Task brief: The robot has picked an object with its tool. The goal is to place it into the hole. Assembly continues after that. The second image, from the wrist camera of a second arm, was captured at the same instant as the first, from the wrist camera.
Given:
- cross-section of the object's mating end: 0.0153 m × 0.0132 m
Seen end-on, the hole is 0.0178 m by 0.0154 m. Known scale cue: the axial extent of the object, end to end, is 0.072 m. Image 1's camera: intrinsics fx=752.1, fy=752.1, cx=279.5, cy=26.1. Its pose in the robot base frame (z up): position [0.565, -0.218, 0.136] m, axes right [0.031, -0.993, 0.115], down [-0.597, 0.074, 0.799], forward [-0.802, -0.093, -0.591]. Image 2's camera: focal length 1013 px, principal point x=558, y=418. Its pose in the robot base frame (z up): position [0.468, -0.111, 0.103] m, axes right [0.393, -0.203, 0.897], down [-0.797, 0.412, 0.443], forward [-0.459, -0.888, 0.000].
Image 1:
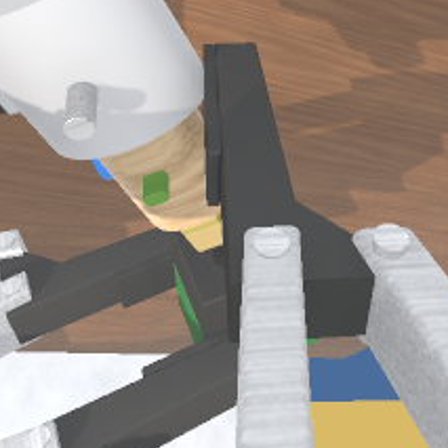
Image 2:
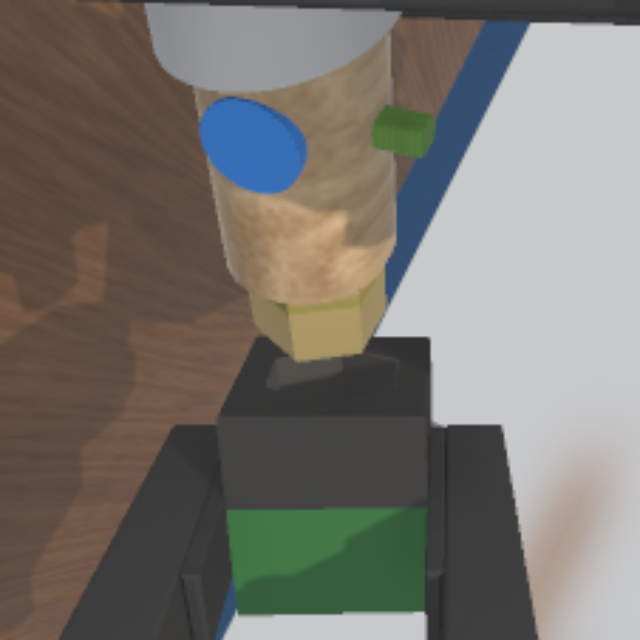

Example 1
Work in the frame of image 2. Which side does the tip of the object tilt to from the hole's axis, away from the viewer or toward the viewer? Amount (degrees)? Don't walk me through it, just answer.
away, 21.7°
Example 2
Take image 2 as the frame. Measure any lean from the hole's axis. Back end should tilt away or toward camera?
away
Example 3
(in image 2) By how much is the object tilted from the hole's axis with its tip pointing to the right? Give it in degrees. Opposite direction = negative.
1.9
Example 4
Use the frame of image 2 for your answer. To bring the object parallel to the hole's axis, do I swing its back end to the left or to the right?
right
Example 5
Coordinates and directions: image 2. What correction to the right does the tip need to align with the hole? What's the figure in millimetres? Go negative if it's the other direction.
1.1
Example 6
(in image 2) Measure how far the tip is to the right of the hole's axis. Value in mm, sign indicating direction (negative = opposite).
-1.1
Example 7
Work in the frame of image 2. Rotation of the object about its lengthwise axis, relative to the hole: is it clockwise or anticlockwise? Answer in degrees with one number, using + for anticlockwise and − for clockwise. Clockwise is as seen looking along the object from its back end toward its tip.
-17.5
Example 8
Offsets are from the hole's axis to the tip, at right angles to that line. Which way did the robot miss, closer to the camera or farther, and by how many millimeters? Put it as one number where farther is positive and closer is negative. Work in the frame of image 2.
-5.6 mm
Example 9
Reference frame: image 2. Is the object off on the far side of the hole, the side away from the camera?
No
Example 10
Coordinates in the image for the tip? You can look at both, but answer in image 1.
x=214, y=221
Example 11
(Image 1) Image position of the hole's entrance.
x=241, y=242
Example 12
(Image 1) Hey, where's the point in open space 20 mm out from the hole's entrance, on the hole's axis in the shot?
x=237, y=176
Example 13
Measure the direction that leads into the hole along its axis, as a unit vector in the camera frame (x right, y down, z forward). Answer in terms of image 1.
[0.01, 0.85, 0.53]
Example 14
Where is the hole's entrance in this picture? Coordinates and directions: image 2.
x=334, y=372
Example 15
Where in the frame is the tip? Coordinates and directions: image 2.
x=322, y=321
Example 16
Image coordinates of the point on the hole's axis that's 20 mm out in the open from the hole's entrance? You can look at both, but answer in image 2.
x=325, y=217
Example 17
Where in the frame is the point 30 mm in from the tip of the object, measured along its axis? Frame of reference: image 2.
x=296, y=88
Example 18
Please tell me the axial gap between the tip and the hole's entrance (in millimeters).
9.0 mm
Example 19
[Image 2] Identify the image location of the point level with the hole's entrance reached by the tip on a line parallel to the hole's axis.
x=326, y=390
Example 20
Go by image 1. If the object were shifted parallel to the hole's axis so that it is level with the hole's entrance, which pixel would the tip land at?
x=216, y=250
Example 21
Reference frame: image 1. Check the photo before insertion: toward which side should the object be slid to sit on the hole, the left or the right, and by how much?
The right, 5.5 mm
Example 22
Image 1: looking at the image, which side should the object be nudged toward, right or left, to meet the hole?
right
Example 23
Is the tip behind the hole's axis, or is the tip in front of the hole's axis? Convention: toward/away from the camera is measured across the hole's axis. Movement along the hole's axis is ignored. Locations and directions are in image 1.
in front
